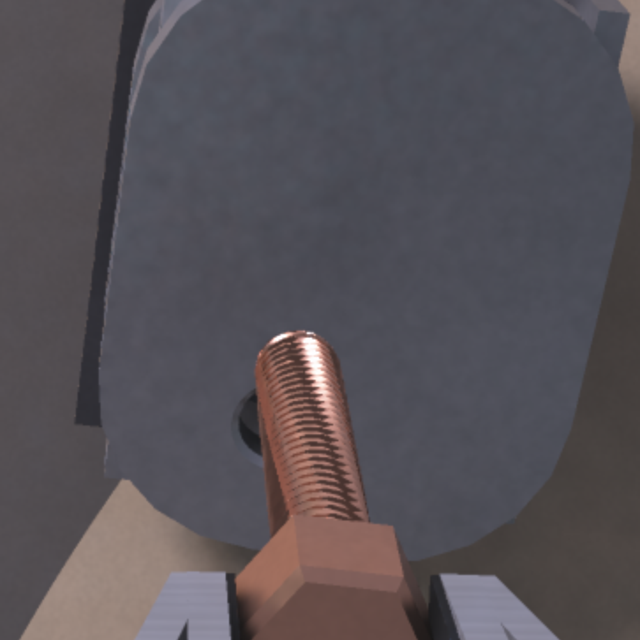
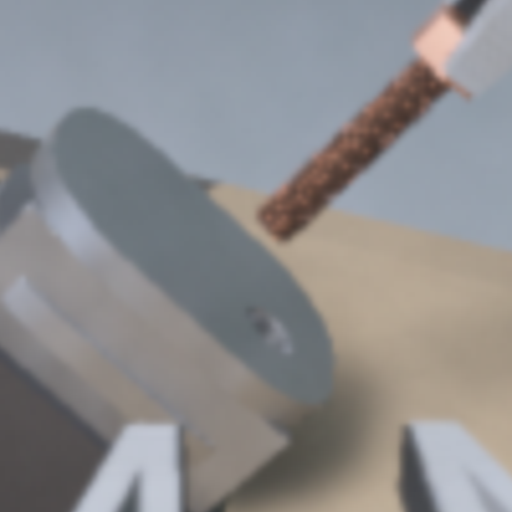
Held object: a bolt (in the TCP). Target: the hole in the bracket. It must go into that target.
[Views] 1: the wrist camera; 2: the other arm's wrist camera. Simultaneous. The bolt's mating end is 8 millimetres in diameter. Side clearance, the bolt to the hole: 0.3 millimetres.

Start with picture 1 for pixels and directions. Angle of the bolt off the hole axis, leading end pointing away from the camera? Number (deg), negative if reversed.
0
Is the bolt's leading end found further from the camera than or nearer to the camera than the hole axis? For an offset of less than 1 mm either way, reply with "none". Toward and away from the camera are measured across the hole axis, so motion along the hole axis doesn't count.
nearer
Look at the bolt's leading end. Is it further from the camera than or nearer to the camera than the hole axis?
nearer
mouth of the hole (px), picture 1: x=281, y=426
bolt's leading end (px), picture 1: x=297, y=367
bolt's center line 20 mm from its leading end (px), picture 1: x=312, y=472
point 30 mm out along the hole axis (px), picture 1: x=299, y=585
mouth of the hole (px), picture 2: x=270, y=329
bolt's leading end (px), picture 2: x=271, y=227
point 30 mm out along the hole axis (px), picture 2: x=399, y=213
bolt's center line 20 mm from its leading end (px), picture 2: x=358, y=145
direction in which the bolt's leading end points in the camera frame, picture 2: [-0.66, 0.66, 0.35]
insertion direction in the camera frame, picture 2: [-0.66, 0.66, 0.35]
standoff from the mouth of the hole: 13.8 mm
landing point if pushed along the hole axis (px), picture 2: x=213, y=281
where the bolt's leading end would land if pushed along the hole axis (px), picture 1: x=288, y=307
